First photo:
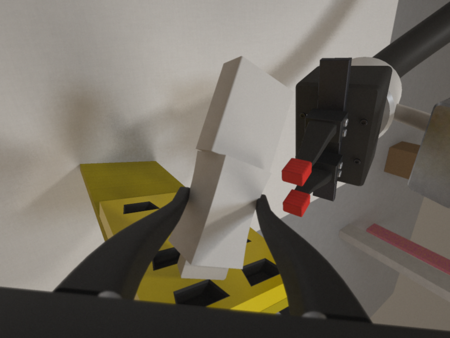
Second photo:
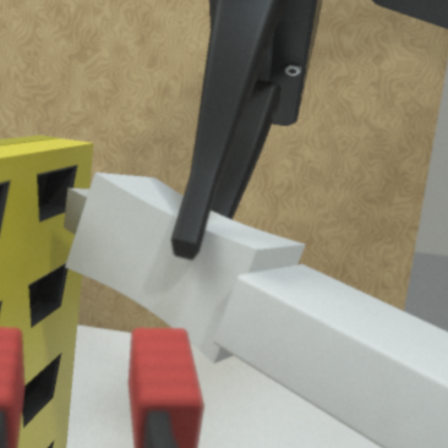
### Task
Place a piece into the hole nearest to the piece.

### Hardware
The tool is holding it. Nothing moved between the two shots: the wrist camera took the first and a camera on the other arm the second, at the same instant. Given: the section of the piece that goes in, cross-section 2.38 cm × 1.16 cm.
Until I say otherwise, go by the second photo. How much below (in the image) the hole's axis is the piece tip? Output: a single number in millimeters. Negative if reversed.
2.6
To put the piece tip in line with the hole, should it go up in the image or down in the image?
Up
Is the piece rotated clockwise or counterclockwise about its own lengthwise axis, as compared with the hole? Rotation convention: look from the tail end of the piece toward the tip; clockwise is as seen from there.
Clockwise
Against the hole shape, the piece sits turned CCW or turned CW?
CW
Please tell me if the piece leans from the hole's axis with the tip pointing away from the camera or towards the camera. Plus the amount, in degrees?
17 deg away
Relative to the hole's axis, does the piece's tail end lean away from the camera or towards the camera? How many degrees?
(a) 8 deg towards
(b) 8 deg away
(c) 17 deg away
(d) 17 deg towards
d
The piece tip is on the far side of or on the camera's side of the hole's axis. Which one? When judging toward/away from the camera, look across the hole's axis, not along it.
Far side
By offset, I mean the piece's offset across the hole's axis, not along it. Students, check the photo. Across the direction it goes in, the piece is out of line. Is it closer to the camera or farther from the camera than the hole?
Farther
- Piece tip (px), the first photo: [198, 273]
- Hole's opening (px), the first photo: [198, 295]
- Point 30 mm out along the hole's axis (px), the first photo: [206, 239]
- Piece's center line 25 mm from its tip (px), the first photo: [214, 221]
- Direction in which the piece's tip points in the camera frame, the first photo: [-0.30, 0.95, -0.07]
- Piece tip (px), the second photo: [89, 207]
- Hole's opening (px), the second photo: [56, 192]
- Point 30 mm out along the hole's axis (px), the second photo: [157, 209]
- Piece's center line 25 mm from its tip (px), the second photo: [158, 244]
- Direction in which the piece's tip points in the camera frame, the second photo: [-0.70, -0.33, 0.63]
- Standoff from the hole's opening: 10.3 mm
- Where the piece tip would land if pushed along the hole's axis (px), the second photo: [56, 202]
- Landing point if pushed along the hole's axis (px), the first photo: [195, 291]
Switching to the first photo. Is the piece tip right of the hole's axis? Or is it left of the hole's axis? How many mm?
1.7 mm left
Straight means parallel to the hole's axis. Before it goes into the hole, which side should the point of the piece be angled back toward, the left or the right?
It should be angled back toward the right.
